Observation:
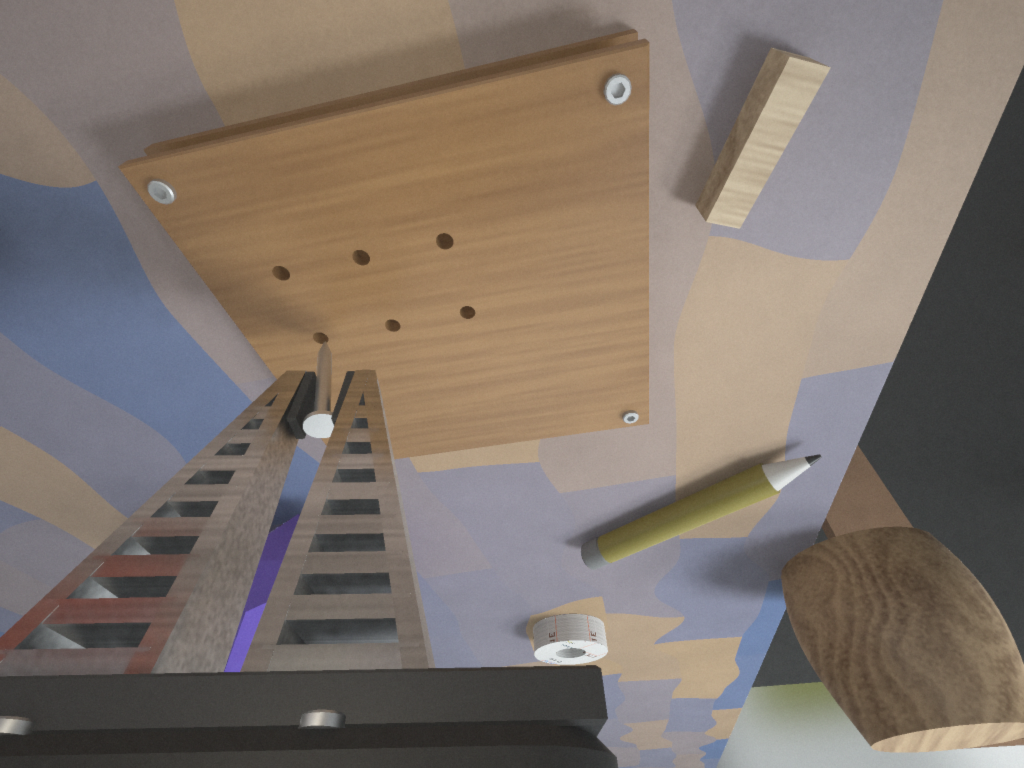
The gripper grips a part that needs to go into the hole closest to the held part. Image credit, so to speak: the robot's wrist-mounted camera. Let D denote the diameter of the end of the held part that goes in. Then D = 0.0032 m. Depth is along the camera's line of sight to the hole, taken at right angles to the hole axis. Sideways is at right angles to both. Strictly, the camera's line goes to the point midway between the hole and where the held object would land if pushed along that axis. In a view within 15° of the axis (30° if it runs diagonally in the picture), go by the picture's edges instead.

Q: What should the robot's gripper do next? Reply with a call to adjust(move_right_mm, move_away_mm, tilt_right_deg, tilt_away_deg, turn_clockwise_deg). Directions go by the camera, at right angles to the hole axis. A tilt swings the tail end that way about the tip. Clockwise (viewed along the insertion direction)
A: adjust(-1.3, 1.7, -11, 7, 0)
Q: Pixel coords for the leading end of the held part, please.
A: [325, 342]
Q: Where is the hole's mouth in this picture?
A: [320, 338]
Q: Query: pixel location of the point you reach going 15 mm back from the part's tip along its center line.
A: [323, 384]
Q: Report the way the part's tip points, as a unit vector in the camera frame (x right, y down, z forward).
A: [-0.25, -0.67, 0.70]
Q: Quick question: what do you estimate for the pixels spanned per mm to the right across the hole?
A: 4.4
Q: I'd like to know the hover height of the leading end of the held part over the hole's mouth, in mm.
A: 2.5 mm
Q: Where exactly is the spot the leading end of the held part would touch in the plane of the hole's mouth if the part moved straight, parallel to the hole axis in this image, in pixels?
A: [327, 335]
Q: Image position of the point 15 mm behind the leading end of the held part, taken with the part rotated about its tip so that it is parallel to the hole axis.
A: [307, 386]
